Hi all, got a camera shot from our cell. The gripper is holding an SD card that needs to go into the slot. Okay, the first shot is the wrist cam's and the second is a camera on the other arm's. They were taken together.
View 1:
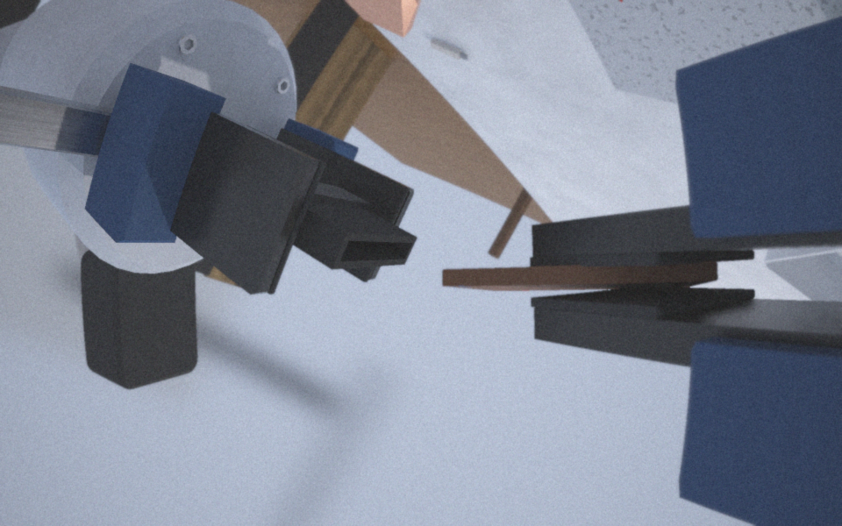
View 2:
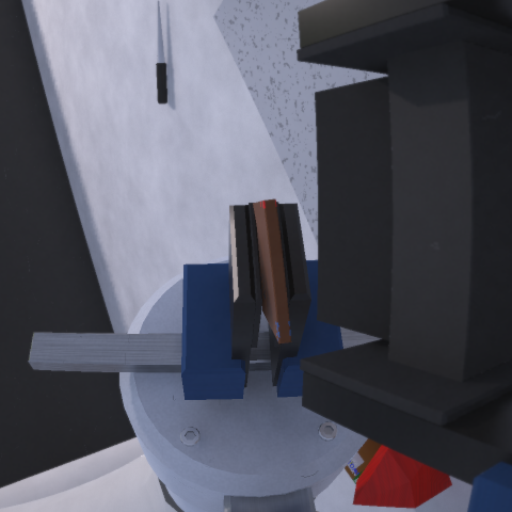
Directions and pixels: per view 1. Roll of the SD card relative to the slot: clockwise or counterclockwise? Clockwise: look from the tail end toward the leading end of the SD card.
Clockwise

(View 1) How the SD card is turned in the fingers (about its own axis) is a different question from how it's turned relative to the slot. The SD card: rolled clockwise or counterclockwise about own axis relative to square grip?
Clockwise

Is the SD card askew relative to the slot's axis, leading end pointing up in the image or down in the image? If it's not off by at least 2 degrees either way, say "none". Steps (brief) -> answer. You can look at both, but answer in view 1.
Leading end at [473, 281]
30 mm back along its center line: [686, 277]
If it were straight, that would be at [655, 383]
The difference has a component of 103.6 px up in the image
At about 7.39 px/mm, that's 103.6 / 7.39 = 14.0 mm
Its tail end leans asin(14.0 / 30) = 28° that way, so its leading end points down in the image
So: Down

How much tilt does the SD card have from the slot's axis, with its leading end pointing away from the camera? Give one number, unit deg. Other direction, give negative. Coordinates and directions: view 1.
10

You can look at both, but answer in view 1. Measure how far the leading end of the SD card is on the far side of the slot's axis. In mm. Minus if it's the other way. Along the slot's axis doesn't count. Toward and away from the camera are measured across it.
-12.3

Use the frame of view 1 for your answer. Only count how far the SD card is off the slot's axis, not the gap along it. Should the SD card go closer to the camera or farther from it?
Farther
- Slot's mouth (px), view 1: [380, 251]
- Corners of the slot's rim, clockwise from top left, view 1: [348, 240], [412, 243], [404, 259], [339, 261]
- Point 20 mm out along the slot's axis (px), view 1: [474, 304]
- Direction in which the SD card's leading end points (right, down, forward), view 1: [-0.91, 0.03, 0.42]
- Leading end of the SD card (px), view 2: [278, 272]
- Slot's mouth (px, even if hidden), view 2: [337, 206]
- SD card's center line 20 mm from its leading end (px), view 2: [266, 262]
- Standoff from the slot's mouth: 20.4 mm
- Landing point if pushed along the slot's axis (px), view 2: [366, 290]
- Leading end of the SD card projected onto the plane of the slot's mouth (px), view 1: [362, 220]
